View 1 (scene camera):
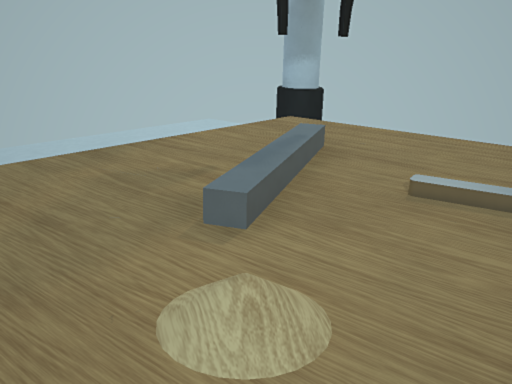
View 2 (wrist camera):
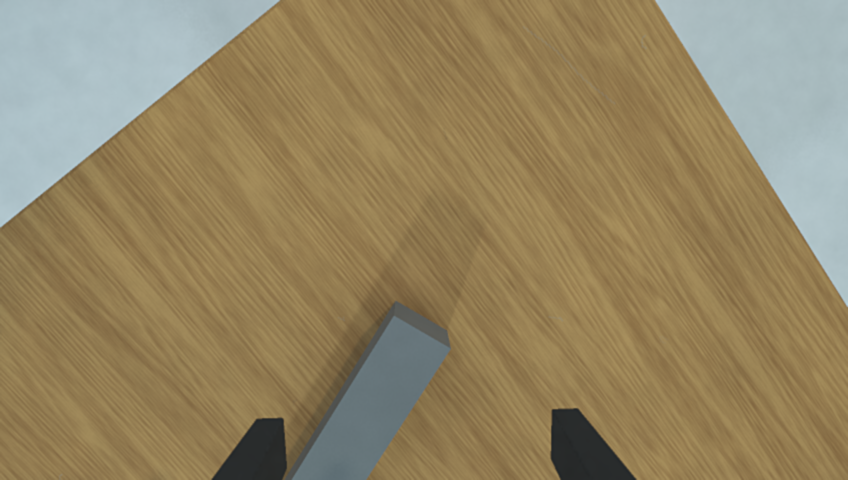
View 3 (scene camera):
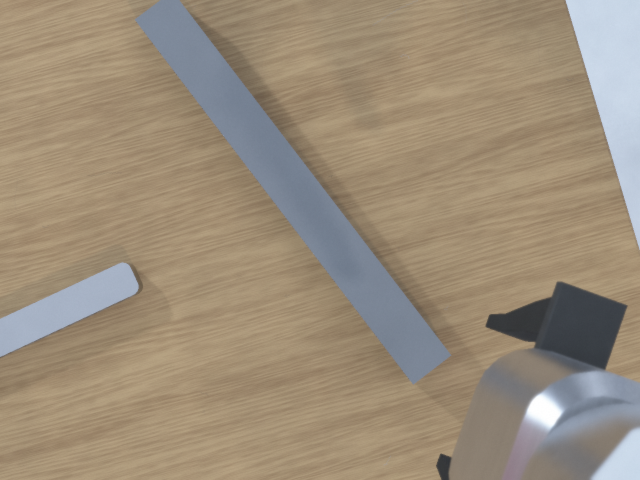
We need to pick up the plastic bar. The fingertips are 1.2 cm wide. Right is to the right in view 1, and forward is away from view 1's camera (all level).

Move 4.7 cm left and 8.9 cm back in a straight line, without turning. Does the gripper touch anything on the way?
No.
